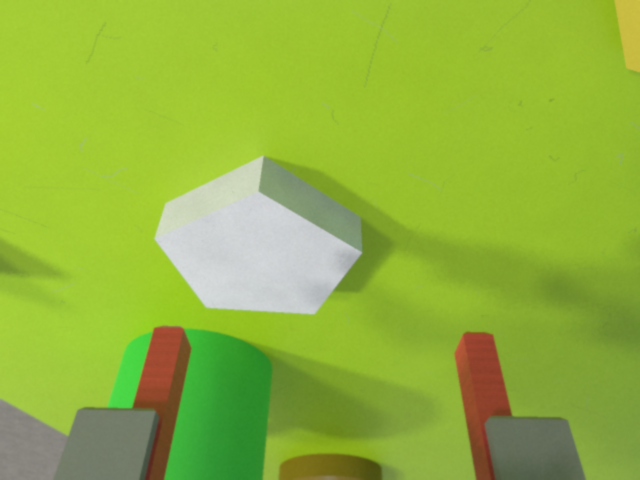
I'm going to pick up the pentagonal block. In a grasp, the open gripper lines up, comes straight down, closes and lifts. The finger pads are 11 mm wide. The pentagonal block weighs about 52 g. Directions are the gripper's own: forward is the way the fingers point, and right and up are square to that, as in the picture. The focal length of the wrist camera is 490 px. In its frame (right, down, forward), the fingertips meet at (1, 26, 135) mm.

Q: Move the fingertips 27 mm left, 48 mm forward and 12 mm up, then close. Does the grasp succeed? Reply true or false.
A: false

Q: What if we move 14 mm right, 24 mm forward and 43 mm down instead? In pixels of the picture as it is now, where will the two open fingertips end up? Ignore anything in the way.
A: (261, 336) and (459, 340)

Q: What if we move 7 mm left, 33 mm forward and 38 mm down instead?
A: (207, 307) and (403, 311)

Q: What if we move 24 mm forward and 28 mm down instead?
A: (218, 312) and (428, 316)

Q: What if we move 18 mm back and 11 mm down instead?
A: (183, 413) and (459, 419)
